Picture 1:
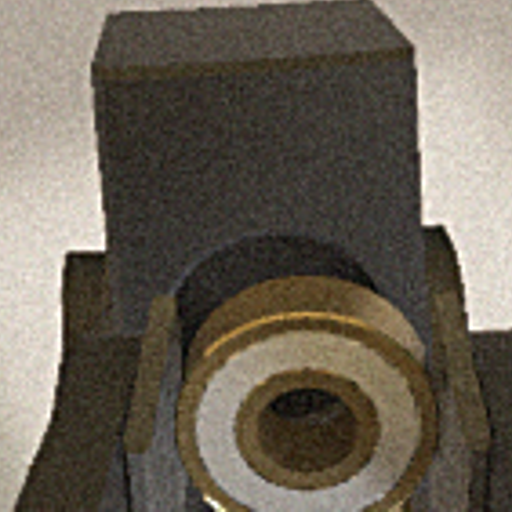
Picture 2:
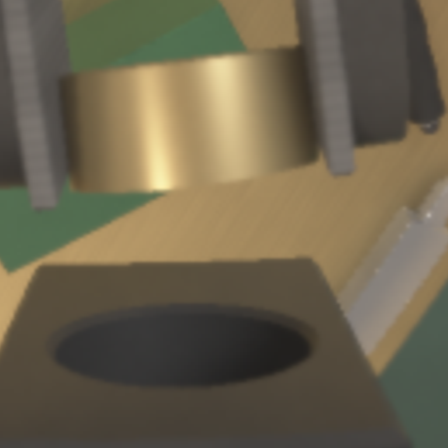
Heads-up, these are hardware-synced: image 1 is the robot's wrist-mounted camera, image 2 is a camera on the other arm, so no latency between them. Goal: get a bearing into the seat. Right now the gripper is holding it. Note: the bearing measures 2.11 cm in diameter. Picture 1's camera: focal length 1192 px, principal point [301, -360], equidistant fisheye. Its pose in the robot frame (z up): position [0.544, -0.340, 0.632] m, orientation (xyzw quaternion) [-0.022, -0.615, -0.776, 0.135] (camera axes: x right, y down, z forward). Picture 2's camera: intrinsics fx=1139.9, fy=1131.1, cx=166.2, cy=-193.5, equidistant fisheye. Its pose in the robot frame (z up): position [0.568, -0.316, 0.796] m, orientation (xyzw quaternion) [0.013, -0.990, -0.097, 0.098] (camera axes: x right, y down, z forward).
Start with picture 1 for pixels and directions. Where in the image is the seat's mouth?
[277, 334]

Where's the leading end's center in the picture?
[306, 384]

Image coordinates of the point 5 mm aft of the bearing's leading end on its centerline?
[306, 407]

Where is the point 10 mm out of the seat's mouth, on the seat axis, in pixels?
[286, 380]

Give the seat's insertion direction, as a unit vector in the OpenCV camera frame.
[-0.10, 0.13, 0.99]

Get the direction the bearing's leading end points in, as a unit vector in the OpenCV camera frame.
[0.00, 0.22, 0.98]

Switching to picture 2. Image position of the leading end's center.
[195, 174]

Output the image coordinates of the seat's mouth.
[182, 341]

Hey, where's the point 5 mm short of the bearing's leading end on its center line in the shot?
[188, 116]

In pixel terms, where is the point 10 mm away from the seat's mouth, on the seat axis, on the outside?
[180, 229]

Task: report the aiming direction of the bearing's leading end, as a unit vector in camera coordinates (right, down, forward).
[0.12, 0.96, -0.24]

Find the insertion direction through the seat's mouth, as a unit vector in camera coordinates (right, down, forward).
[0.02, 0.99, -0.15]

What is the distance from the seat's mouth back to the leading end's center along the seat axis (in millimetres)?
14.4 mm

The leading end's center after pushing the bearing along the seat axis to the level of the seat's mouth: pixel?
[198, 334]

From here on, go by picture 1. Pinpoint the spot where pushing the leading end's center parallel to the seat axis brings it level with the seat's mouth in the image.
[290, 317]

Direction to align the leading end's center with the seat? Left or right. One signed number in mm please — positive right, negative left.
-1.6

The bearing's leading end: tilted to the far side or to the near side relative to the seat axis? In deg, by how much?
Far side, 6°

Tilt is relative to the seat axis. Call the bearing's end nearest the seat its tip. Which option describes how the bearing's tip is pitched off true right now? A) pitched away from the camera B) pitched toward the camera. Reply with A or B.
A

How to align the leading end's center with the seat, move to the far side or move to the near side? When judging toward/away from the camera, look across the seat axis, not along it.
Far side

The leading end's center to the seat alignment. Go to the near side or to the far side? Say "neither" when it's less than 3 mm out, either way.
neither

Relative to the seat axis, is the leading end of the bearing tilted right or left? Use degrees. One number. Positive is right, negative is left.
+5
